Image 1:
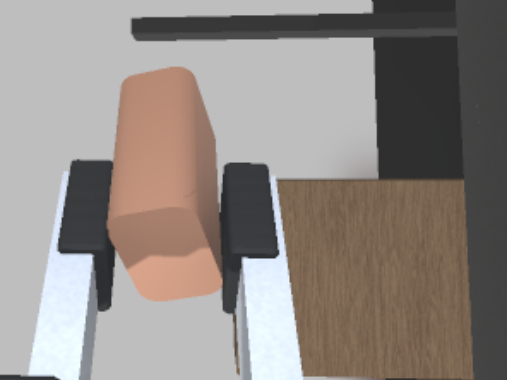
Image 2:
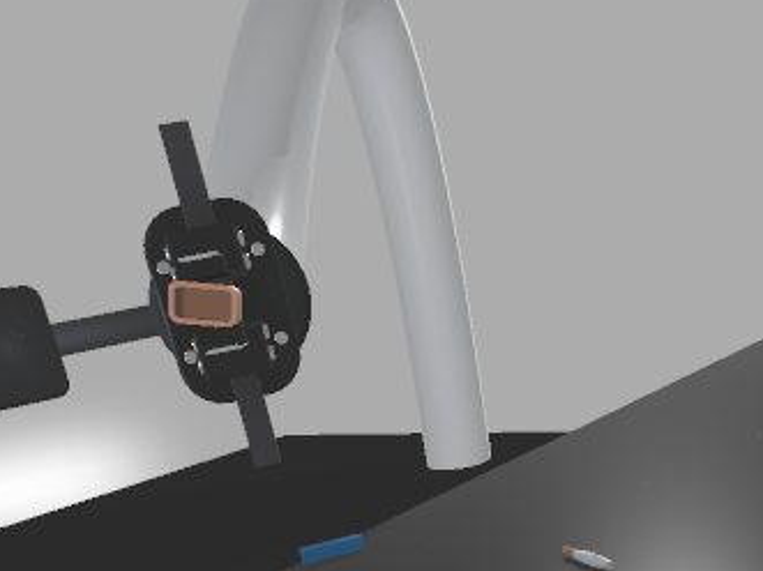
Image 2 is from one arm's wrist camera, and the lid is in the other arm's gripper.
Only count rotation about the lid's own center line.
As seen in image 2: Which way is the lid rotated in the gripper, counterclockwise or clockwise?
Clockwise
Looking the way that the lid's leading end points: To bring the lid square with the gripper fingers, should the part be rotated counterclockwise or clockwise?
Clockwise
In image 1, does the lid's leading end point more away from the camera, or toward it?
Away
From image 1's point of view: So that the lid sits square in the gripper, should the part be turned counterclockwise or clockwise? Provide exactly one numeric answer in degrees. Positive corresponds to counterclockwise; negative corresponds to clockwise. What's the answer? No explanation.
-16
